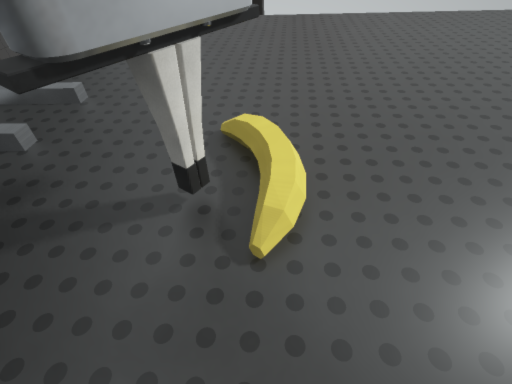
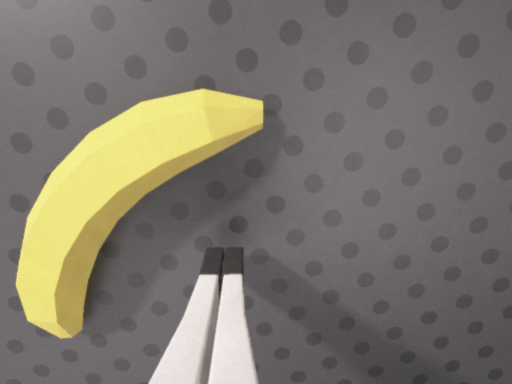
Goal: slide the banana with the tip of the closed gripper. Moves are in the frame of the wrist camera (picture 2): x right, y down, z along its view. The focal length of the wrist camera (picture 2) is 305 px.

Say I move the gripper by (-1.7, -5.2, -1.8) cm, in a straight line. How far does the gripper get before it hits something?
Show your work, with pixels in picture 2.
Path of the gripper's tip: (225, 260) to (175, 131)
Height above the table: 1.2 cm to 1.2 cm
After 3.4 cm, a finger hits the banana at (176, 173).
Answer: About 3.4 cm

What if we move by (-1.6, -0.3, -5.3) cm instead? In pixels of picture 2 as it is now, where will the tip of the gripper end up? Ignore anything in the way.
(141, 297)

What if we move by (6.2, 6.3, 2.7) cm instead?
(349, 371)

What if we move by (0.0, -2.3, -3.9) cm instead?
(212, 213)
